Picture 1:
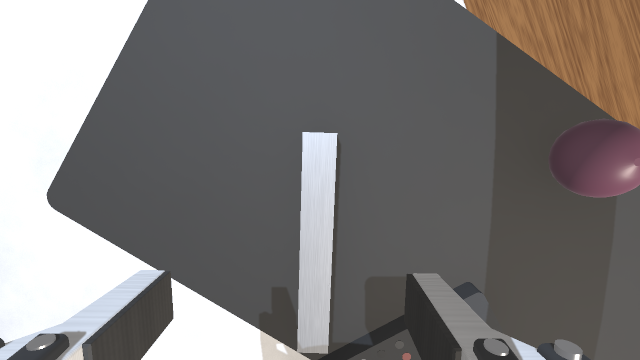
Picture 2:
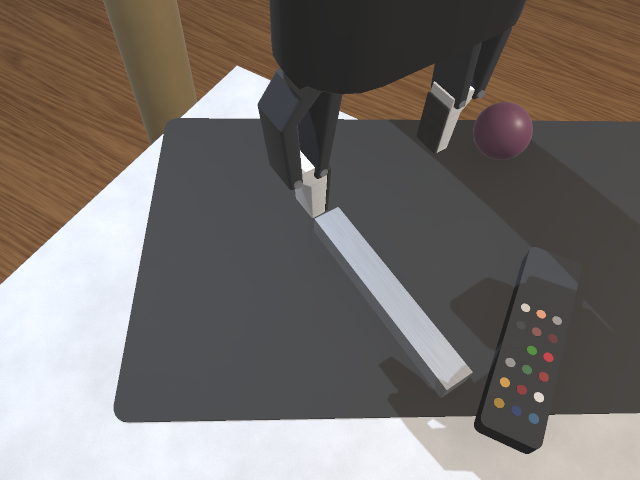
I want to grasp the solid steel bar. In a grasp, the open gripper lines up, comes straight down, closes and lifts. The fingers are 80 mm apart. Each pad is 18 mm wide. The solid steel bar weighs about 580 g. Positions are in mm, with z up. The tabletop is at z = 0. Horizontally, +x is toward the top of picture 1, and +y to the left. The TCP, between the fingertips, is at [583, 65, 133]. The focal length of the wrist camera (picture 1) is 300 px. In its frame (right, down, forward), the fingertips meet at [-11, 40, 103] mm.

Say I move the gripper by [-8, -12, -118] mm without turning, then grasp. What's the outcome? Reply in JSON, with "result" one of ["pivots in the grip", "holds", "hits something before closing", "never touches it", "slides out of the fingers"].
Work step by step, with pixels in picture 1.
Open fingertips: [267, 220] and [375, 221]
Their height above the table: 14 mm
Way in: clear.
The fingers overlap it by 4 mm from their tips.
Width at the pads: 24 mm
Once gripped, the pads press on it head-on.
Weight: about 580 g
Center of mass: [316, 244], 20 mm horizontally from the middle of where it's gripped
The pads can hold that.
Answer: {"result": "holds"}

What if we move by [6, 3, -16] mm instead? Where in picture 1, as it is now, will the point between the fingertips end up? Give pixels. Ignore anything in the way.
[284, 259]

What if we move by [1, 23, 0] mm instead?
[221, 292]

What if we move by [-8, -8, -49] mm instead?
[314, 259]

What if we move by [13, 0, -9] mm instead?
[290, 250]

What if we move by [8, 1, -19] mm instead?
[290, 252]

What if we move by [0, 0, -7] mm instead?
[290, 285]

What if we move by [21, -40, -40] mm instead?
[383, 208]
